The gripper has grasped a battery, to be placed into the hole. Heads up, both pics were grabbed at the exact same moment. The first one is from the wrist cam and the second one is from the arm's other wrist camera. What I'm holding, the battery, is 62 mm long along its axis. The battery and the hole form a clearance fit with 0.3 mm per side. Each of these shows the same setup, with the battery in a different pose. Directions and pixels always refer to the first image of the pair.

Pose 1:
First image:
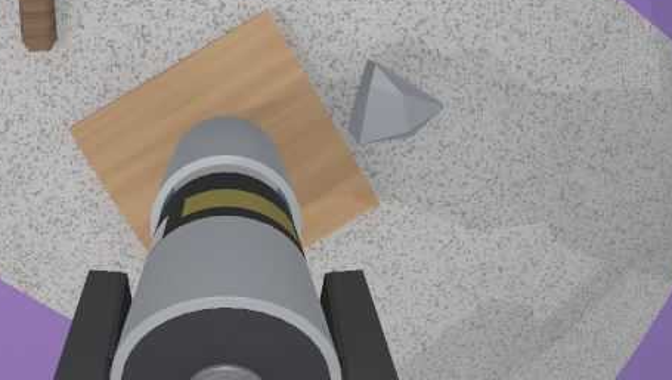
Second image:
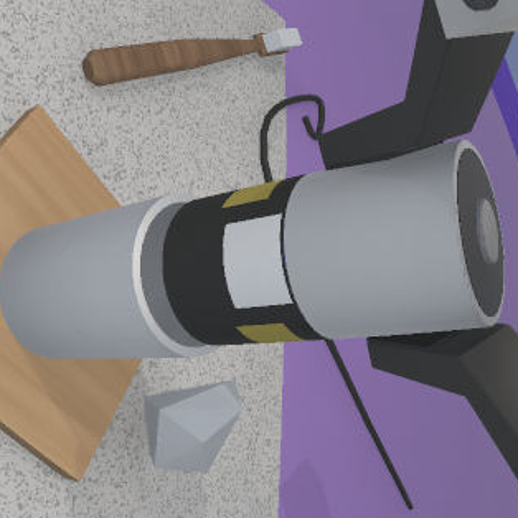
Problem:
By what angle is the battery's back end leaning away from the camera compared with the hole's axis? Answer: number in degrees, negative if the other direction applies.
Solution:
0
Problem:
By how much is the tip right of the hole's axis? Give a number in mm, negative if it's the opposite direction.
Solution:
0.0
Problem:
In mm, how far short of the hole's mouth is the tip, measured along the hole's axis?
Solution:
5.7 mm

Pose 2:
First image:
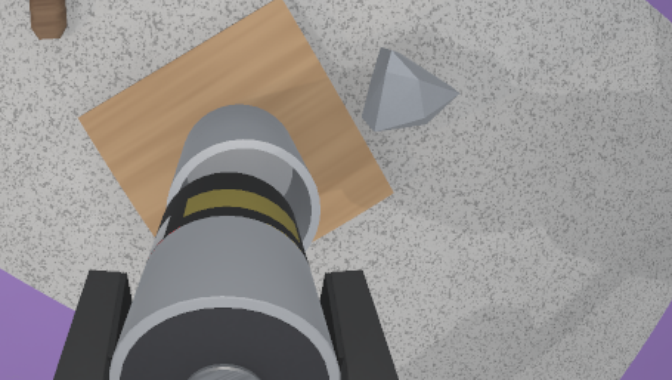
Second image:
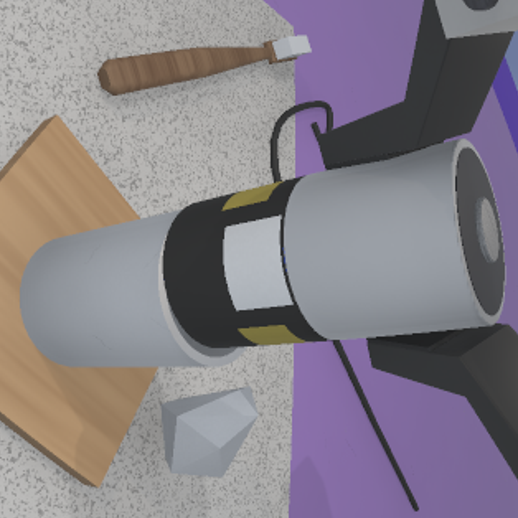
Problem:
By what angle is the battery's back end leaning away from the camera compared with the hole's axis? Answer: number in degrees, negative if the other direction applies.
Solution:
0
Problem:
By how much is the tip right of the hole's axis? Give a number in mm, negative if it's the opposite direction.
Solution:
-3.8
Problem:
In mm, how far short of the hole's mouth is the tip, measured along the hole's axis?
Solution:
3.9 mm

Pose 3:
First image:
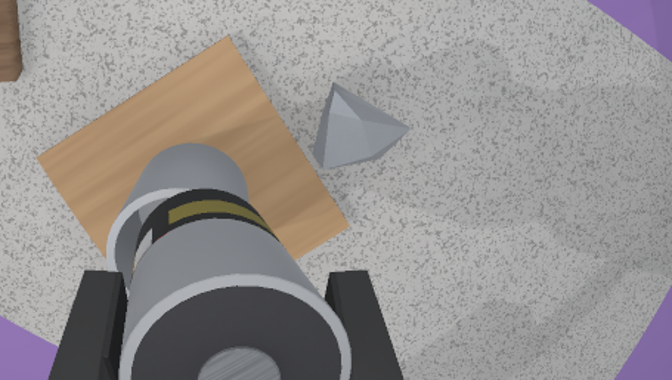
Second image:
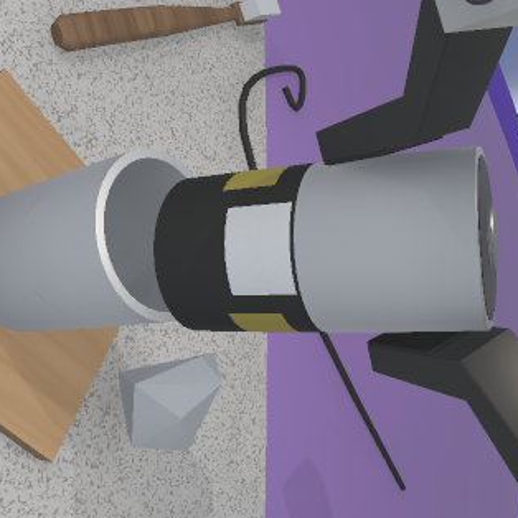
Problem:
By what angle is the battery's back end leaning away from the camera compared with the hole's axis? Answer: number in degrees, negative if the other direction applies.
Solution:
-7
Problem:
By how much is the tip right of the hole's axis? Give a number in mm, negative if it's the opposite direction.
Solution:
5.7
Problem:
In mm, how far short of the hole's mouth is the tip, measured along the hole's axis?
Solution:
5.0 mm

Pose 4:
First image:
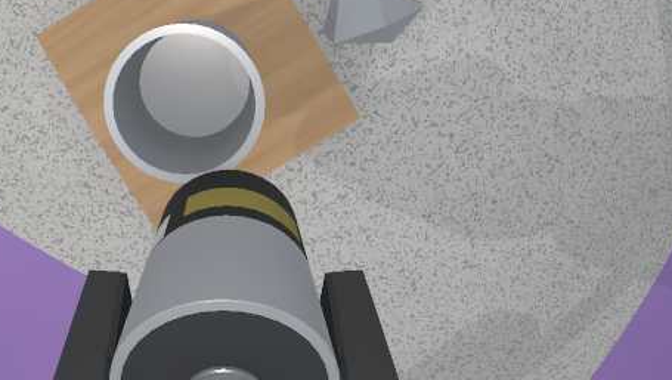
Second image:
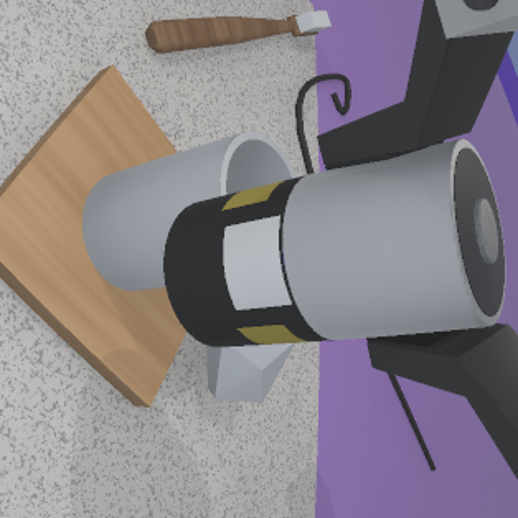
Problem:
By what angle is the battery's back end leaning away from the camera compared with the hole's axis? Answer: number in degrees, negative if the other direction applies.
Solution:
1
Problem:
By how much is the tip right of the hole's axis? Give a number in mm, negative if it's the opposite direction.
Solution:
14.9
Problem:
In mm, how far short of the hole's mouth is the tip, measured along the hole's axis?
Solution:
2.1 mm

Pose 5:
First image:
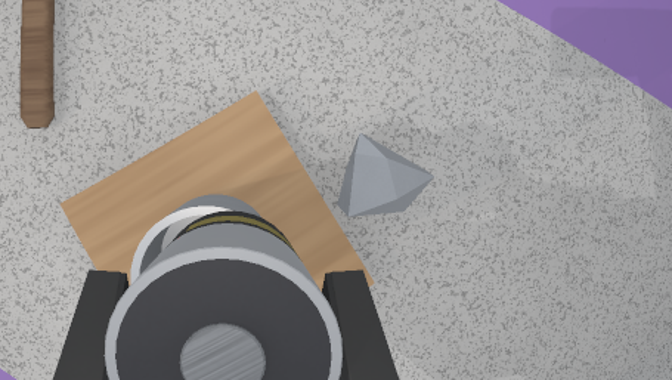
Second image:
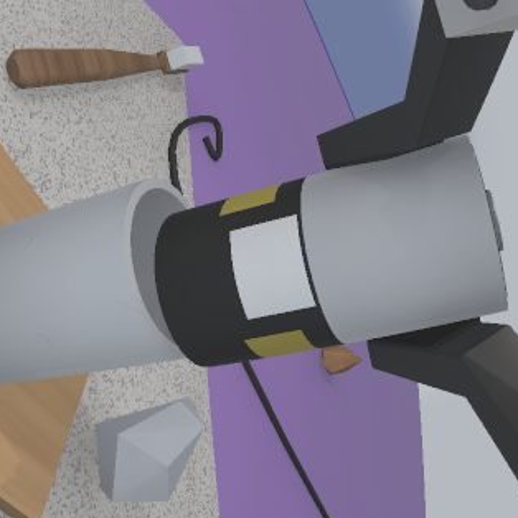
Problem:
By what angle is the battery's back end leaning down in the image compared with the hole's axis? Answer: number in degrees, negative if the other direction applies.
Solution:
0
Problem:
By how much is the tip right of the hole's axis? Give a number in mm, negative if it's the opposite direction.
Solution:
5.8
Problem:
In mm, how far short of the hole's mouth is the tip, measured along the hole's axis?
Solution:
1.8 mm
